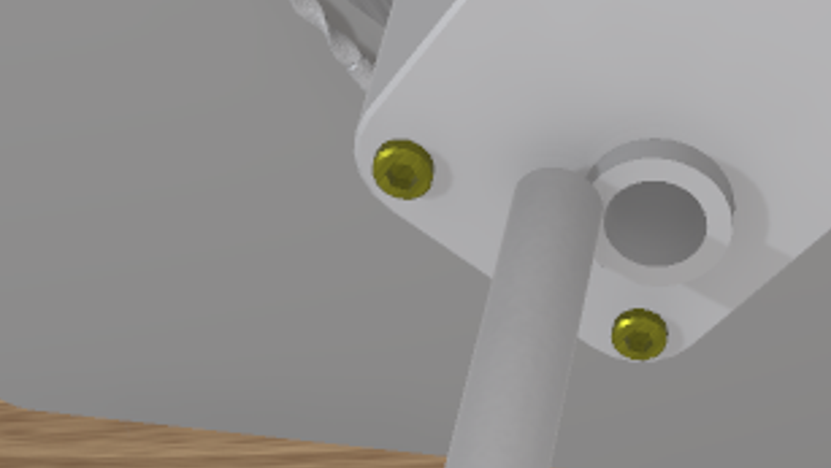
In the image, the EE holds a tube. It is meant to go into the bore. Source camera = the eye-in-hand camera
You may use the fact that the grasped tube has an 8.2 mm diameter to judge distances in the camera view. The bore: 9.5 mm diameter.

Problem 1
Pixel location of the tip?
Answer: (558, 204)
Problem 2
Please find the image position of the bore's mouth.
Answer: (655, 224)
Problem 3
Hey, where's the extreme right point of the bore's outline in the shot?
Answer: (706, 232)
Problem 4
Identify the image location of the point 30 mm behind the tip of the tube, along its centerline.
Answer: (500, 455)
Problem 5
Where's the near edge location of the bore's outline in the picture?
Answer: (662, 181)
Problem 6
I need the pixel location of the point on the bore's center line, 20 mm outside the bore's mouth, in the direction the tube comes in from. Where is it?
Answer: (638, 377)
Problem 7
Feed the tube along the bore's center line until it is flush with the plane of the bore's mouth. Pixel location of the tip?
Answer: (558, 201)
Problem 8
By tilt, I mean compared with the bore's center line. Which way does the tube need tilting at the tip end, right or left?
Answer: Left
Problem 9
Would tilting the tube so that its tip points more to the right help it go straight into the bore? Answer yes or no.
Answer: no
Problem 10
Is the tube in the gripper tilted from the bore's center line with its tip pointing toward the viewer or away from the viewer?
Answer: toward
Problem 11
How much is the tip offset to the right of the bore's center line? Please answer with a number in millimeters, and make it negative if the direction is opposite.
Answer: -9.0
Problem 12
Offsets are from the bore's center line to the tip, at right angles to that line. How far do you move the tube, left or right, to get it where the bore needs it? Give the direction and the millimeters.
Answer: 9.0 mm right
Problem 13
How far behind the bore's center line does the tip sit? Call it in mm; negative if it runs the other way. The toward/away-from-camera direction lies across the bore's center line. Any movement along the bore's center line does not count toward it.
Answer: -0.9
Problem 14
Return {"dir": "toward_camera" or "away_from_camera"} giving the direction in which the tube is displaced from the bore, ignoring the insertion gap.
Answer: {"dir": "toward_camera"}
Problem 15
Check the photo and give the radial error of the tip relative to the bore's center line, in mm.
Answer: 9.0 mm
